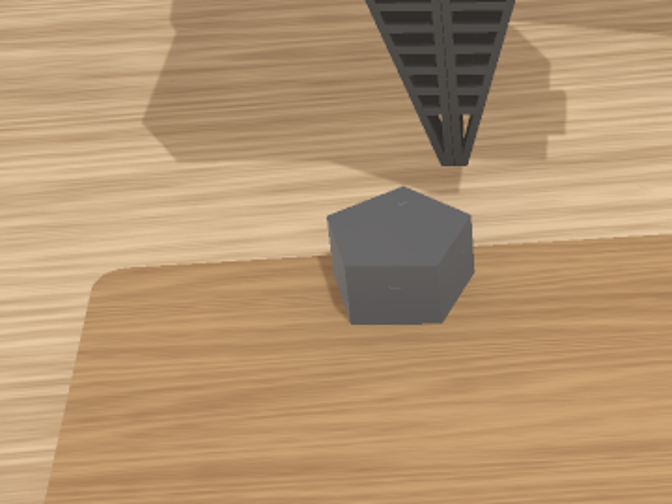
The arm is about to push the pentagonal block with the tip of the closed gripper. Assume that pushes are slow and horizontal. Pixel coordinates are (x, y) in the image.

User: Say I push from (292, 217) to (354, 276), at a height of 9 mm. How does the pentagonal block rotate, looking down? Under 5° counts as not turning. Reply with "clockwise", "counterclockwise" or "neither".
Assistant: counterclockwise
